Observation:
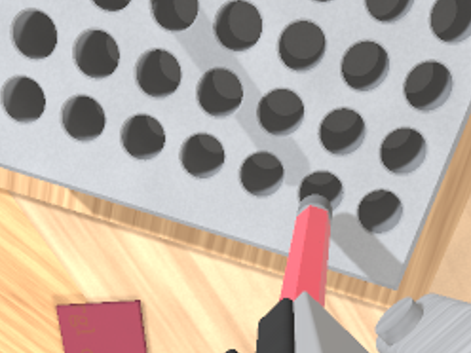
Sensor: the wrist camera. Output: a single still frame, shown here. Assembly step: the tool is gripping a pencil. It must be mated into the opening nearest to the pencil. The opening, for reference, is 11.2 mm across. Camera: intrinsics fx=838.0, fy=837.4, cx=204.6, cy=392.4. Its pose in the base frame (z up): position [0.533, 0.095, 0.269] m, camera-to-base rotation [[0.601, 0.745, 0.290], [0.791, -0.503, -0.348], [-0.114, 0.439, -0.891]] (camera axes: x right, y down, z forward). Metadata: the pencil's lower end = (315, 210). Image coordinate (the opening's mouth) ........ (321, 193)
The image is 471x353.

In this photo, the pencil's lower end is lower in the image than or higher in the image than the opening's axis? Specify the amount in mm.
lower, 2.2 mm

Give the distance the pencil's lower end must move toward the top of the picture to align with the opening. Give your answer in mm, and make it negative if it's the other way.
2.2

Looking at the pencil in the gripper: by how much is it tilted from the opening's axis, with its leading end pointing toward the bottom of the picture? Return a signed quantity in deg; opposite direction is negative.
-2

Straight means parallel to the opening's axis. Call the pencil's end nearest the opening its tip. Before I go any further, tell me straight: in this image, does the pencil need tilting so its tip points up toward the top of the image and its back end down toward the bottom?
No

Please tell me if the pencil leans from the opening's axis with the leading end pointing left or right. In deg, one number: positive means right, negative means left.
2

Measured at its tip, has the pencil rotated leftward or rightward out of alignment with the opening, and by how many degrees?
Rightward, 2°

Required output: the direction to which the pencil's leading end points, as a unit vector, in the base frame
[-0.01, 0.06, -1.00]

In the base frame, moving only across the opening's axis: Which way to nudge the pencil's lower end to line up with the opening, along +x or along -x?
-x

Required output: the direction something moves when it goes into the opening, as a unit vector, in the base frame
[0.00, 0.00, -1.00]
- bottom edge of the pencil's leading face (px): (314, 223)
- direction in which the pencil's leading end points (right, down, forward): [0.15, -0.47, 0.87]

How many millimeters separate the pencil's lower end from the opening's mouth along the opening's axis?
Can't tell exactly from nearly end-on: roughly 0 to 21 mm. A side view would help.
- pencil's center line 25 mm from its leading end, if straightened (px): (315, 238)
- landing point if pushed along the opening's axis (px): (315, 202)
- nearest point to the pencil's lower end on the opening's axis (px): (321, 201)
